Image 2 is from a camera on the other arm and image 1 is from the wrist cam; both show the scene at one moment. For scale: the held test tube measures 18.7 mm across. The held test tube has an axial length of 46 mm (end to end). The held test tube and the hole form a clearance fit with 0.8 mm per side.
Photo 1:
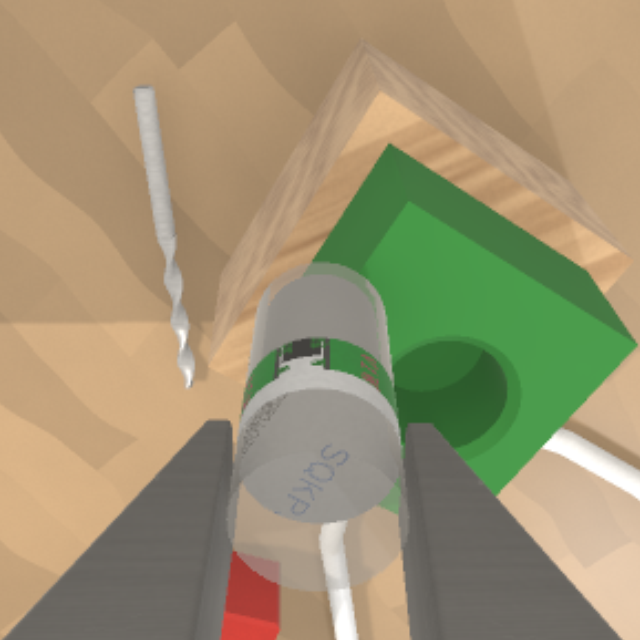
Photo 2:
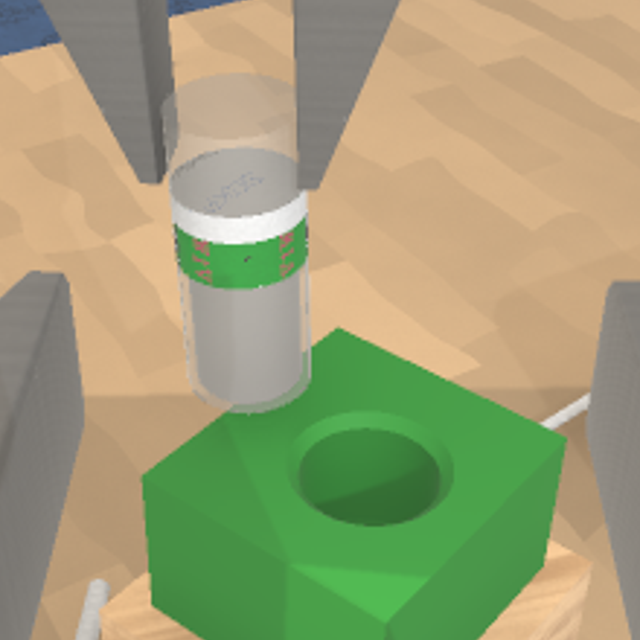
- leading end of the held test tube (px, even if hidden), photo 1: (320, 320)
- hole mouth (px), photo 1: (444, 404)
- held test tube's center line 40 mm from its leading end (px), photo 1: (317, 490)
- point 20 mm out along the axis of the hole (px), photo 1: (465, 481)
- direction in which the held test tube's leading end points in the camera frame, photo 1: [0.03, -0.59, 0.80]
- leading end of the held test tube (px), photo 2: (250, 377)
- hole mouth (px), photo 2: (370, 466)
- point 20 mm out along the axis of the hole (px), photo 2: (377, 355)
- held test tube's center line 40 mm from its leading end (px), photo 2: (235, 144)
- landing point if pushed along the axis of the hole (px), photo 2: (250, 385)
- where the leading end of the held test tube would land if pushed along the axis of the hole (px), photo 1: (320, 315)

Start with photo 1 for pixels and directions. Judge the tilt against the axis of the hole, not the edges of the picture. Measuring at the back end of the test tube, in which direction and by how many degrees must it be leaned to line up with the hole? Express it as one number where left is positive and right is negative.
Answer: -2°

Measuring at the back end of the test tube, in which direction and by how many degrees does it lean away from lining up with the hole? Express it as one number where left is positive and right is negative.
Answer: +2°

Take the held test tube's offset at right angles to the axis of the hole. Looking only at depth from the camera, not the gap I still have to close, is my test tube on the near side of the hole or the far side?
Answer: It's on the near side.

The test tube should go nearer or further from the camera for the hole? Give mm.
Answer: Further, 19.3 mm.

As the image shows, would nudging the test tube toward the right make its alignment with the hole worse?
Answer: No

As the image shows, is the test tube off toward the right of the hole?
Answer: No
